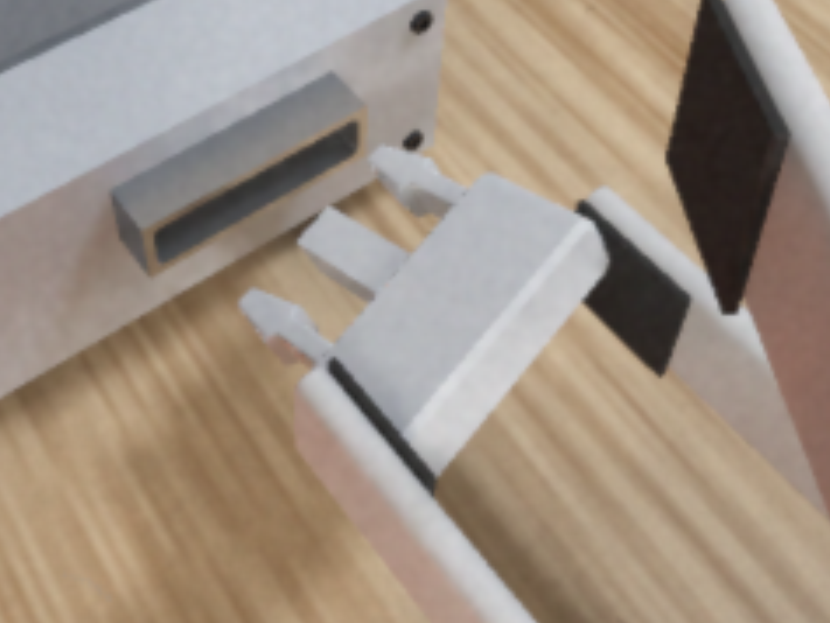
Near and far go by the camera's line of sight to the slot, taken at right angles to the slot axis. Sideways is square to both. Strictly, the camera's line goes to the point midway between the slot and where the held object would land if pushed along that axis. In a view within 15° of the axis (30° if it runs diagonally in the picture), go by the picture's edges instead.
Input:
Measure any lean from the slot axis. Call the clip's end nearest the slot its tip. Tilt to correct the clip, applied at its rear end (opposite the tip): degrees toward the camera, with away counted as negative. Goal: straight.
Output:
-17°

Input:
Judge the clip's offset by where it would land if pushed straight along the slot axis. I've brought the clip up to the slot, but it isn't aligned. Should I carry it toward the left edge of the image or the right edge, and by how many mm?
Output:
The left edge, 2 mm

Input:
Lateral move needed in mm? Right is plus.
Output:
-2 mm

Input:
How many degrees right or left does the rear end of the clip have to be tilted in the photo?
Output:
11° left.

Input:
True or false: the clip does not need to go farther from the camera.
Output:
True

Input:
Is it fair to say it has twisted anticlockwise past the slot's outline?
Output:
Yes

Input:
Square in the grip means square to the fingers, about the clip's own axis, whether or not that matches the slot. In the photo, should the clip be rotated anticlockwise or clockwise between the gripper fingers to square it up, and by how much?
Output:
It should be rotated 19° clockwise between the fingers.

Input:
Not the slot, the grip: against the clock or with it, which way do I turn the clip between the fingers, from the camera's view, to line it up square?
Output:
with
